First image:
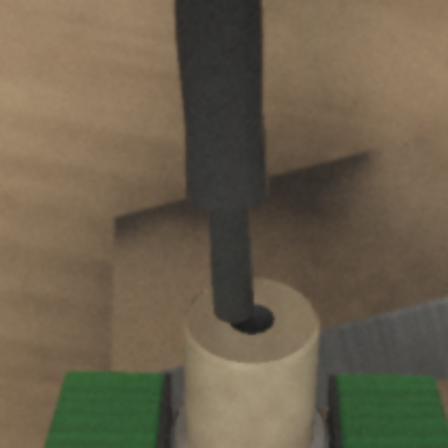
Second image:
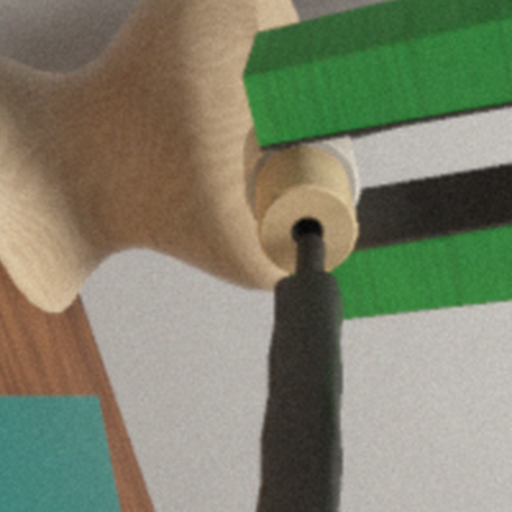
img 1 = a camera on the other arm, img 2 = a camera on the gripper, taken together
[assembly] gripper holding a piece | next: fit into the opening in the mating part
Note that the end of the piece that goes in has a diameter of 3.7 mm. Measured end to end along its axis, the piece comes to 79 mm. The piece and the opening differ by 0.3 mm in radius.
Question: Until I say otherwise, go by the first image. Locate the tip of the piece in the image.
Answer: [233, 311]
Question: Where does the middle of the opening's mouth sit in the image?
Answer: [251, 318]
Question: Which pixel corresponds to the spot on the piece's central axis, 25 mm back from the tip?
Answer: [221, 55]
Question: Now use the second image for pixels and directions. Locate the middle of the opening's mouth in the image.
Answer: [307, 232]
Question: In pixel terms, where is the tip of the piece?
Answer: [311, 246]
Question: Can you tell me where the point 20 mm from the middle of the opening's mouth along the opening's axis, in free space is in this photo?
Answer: [316, 305]
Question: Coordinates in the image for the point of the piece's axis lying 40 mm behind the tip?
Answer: [302, 438]
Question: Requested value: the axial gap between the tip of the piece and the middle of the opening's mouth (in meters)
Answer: 0.0009 m
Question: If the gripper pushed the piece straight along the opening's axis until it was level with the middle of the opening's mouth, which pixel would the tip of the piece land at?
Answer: [310, 243]
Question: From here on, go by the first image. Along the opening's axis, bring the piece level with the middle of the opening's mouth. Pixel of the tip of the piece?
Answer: [233, 319]
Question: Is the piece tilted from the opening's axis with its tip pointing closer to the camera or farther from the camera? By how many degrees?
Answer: Closer, 5 degrees
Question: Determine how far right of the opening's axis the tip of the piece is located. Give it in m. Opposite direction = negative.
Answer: -0.0016
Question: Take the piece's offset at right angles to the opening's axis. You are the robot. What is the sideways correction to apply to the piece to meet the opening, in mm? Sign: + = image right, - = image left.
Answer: +1.6 mm
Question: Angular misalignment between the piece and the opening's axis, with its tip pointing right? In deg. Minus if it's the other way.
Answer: +3
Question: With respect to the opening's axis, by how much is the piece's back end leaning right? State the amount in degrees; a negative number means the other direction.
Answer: -3
